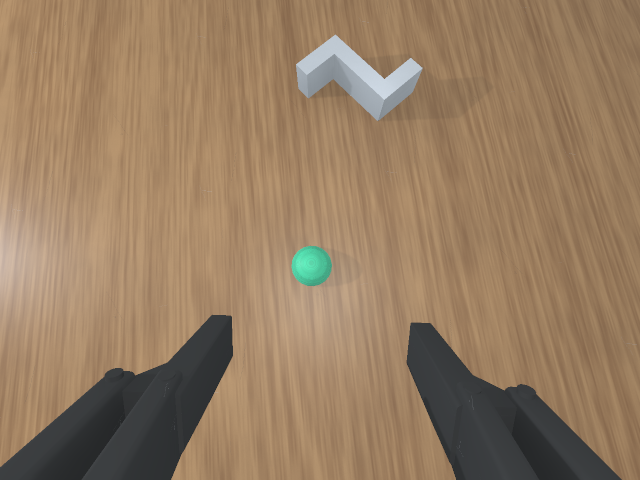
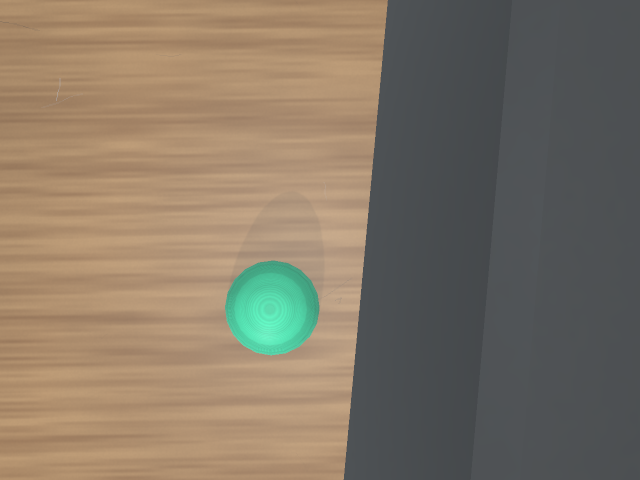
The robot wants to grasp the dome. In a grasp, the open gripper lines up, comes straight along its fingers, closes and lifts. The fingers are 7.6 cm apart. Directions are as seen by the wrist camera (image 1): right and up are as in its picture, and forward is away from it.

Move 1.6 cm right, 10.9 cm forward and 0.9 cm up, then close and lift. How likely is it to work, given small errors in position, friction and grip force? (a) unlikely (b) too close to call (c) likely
a
